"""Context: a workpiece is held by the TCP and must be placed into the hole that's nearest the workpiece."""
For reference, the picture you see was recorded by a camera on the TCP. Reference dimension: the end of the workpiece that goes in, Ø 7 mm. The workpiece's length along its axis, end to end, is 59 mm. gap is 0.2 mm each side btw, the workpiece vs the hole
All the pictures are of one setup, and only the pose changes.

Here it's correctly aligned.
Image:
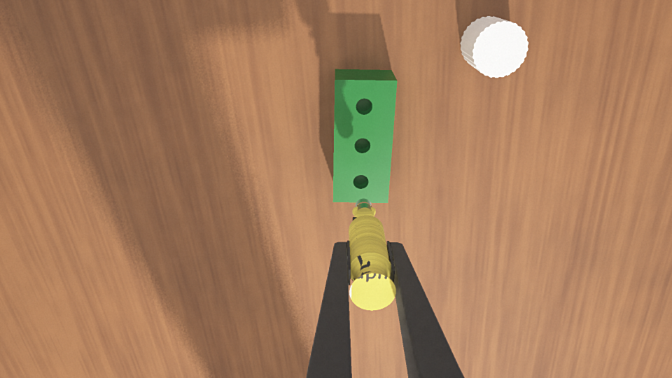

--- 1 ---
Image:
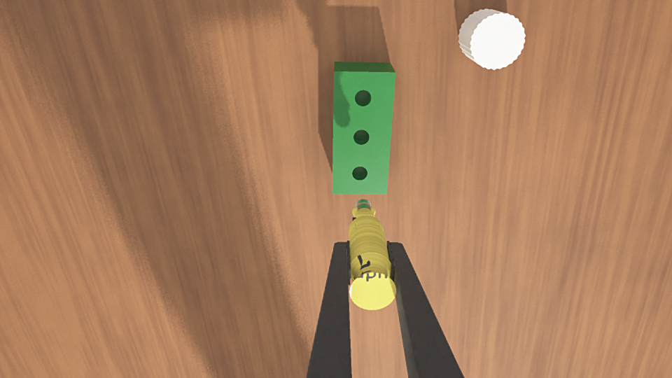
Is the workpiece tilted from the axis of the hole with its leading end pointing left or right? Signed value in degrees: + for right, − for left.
0

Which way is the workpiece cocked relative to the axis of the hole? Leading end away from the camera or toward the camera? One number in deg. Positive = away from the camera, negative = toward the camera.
0
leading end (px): (363, 205)
